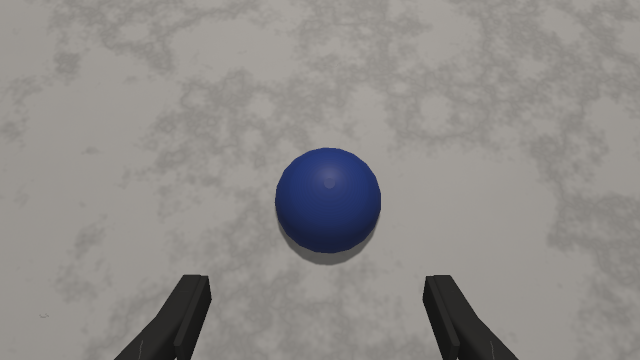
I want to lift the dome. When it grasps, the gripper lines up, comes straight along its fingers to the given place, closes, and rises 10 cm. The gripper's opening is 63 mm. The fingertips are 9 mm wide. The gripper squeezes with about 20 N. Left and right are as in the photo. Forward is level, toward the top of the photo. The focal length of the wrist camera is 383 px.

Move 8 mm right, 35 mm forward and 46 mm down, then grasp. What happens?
It slips out as the fingers close.
